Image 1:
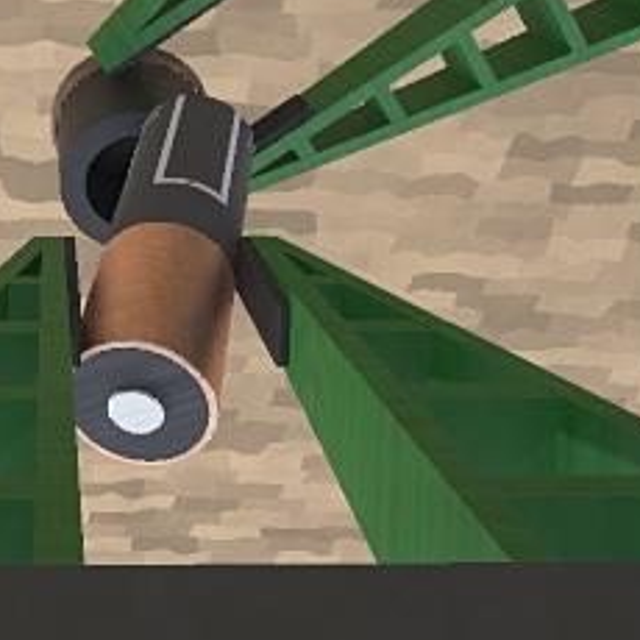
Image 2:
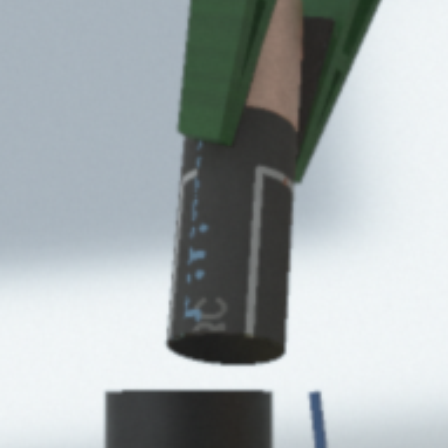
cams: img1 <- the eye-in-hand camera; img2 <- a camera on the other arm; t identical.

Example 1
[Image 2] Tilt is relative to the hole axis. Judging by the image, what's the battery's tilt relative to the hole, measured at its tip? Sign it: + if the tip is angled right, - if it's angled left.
-4.5°

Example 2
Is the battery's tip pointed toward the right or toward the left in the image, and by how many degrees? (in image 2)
Toward the left, 4.5°

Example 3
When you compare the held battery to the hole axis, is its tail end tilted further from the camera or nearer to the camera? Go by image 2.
further

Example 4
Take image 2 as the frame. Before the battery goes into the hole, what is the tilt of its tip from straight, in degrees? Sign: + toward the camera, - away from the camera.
+12.8°

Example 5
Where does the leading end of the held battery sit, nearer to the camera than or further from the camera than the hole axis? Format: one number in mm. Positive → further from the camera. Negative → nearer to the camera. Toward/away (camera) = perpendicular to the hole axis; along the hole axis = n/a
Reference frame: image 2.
-14

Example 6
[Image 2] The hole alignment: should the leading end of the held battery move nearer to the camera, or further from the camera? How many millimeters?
14 mm further

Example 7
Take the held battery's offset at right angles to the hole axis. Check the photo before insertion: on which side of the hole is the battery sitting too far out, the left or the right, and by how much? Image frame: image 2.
The right, 7 mm

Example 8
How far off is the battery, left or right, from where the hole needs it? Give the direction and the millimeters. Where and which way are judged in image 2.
7 mm right
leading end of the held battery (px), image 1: [197, 143]
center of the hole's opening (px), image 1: [140, 183]
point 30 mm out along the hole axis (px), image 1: [154, 273]
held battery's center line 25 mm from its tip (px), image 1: [180, 217]
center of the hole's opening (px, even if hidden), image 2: [187, 391]
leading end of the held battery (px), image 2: [225, 351]
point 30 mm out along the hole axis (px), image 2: [186, 235]
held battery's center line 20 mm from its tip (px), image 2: [232, 245]
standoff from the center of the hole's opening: 7 mm
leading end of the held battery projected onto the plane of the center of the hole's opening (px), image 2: [225, 389]
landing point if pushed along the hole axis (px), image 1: [192, 127]
